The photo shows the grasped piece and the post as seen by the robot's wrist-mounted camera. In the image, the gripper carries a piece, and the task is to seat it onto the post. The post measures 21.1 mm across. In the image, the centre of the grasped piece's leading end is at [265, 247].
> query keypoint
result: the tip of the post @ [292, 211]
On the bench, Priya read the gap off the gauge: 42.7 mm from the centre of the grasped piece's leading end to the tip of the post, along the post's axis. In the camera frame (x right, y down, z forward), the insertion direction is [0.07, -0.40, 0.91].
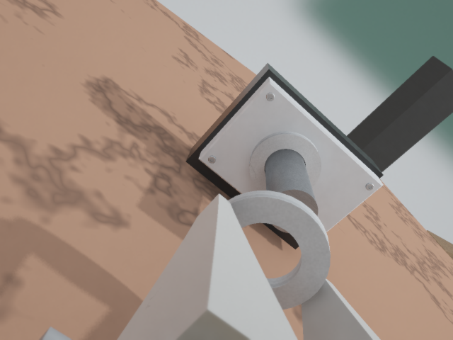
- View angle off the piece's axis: 30°
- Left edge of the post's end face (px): [267, 214]
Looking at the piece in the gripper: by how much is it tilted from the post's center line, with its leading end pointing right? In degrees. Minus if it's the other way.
+6
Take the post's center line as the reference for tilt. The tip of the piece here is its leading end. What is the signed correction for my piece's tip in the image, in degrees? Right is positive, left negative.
-6°
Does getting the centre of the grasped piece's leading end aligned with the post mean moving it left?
No
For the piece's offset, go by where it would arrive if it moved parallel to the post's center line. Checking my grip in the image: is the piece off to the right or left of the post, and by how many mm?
Left, 10.9 mm
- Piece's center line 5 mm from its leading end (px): [263, 256]
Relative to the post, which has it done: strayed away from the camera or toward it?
toward
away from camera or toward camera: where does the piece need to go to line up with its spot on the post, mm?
away from camera, 13.3 mm
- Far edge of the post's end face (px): [294, 233]
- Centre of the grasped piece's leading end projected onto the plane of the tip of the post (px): [263, 186]
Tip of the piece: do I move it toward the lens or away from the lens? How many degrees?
Toward the lens, 6°
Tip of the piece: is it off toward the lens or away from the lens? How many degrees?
Away from the lens, 6°
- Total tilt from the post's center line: 9°
